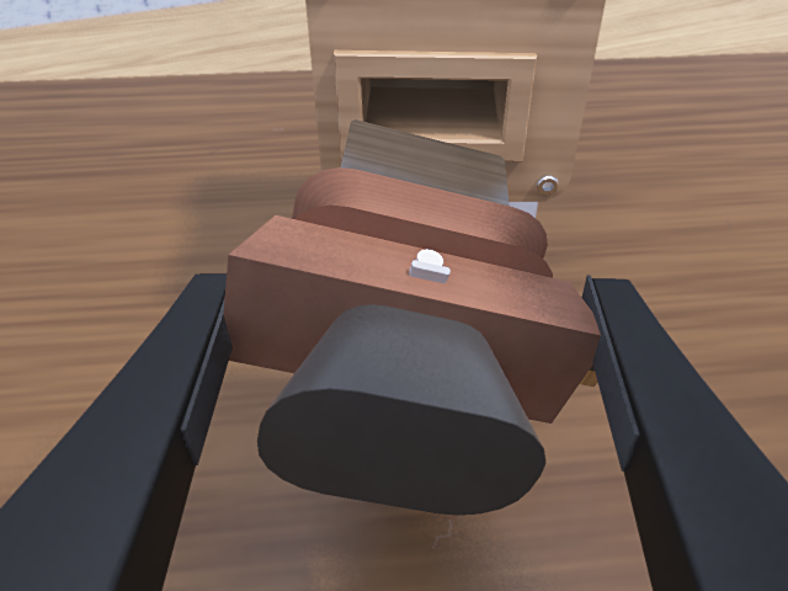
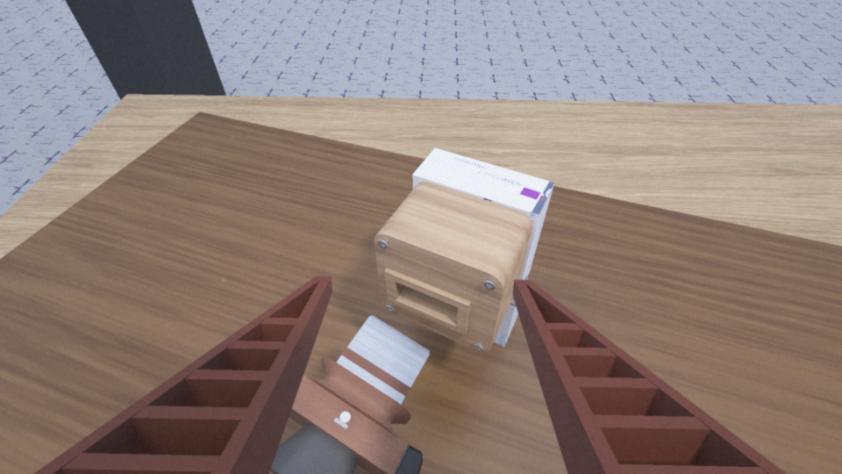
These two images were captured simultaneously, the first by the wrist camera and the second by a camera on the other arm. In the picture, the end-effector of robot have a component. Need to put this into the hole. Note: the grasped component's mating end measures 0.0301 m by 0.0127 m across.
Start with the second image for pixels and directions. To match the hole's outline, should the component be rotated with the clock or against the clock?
against
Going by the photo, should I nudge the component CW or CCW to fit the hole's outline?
Nudge it 14° CCW.
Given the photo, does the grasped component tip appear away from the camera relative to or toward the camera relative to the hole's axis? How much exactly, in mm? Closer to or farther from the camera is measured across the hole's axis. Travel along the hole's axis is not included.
1.6 mm away
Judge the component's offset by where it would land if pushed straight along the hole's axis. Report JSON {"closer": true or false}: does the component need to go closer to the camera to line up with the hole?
{"closer": true}
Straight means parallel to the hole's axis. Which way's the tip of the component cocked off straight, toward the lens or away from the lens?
Toward
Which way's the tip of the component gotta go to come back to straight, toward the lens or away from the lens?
Away
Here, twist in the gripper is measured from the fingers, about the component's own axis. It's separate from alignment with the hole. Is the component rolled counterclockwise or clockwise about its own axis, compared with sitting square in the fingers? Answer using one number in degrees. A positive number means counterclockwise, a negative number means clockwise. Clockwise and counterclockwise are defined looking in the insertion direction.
-14
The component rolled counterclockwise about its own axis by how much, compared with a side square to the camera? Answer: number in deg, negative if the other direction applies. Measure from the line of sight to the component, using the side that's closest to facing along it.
5
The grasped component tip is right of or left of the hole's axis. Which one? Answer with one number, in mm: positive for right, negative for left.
-2.2
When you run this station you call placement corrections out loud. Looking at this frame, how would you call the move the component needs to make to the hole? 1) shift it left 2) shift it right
2
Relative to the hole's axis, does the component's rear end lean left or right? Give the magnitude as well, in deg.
1° left
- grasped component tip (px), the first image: [420, 164]
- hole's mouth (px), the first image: [433, 111]
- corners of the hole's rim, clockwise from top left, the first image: [360, 79], [508, 81], [501, 141], [363, 138]
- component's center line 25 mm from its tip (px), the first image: [415, 245]
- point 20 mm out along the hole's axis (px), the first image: [433, 158]
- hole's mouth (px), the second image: [425, 303]
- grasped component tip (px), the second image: [398, 338]
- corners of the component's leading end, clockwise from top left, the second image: [372, 315], [429, 350], [424, 360], [369, 326]
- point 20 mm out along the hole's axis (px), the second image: [404, 338]
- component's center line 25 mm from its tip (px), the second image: [366, 387]
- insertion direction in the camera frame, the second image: [0.46, -0.65, 0.61]
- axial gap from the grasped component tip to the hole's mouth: 20.7 mm
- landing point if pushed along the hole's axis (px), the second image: [420, 302]
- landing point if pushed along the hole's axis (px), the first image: [421, 114]
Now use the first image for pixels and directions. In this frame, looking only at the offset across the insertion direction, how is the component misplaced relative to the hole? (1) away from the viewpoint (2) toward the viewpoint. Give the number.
1
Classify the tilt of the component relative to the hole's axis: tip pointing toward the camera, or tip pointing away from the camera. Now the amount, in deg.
2° toward
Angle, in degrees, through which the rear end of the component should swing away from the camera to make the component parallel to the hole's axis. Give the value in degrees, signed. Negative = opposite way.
-2
